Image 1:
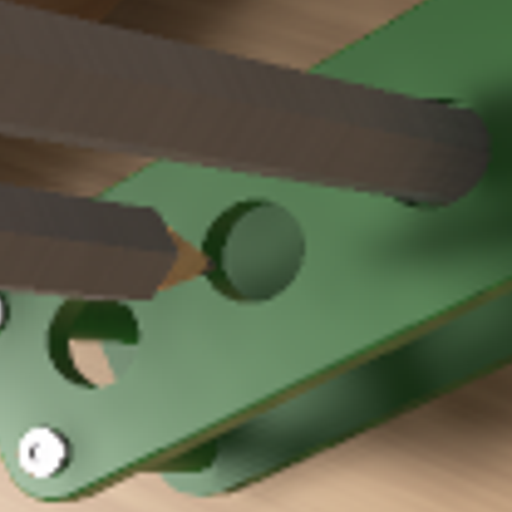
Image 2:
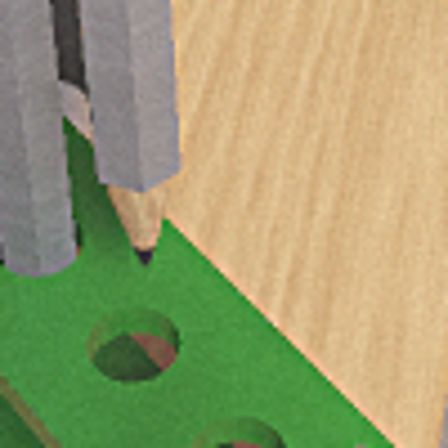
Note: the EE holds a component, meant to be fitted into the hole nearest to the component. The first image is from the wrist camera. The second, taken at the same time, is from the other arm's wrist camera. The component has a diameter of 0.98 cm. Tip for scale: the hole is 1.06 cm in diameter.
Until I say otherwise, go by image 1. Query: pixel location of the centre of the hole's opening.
(252, 251)

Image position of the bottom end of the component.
(210, 266)

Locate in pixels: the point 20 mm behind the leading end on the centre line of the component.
(111, 253)

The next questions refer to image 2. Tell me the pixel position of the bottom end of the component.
(145, 263)

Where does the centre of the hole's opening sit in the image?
(133, 344)

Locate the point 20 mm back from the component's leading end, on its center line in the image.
(135, 136)

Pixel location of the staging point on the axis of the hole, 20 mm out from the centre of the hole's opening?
(125, 229)

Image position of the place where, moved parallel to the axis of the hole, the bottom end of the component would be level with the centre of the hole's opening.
(149, 330)

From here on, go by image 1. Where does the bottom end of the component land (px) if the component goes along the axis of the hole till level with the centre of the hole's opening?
(266, 271)

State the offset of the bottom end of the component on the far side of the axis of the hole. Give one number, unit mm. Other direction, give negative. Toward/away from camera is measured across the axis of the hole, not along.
-1.8

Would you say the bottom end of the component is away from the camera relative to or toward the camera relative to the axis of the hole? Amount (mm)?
1.8 mm toward

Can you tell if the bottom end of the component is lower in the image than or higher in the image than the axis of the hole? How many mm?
1.9 mm lower

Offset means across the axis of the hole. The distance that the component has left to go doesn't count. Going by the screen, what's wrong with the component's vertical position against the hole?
It's low

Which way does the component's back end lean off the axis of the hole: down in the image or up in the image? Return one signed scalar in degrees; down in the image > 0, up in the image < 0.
-1
